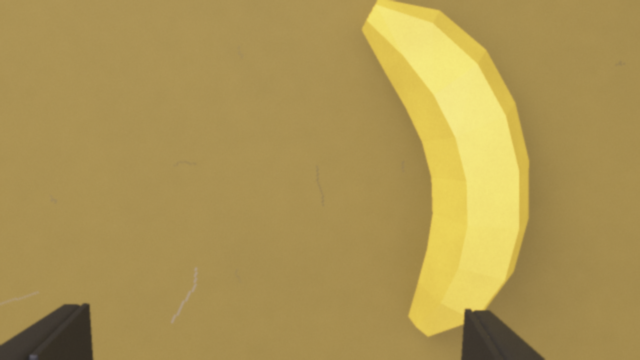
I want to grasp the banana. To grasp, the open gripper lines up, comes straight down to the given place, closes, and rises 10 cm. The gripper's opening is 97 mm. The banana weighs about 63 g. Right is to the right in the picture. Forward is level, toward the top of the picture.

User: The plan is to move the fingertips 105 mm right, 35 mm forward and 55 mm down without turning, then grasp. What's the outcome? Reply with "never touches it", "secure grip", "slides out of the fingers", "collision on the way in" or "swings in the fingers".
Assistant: collision on the way in

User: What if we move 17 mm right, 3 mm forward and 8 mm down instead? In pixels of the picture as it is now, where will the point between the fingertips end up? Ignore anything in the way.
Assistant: (340, 310)

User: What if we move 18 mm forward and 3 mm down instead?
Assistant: (277, 264)

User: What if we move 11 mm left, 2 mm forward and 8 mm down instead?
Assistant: (239, 315)

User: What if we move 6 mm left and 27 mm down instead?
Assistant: (264, 294)
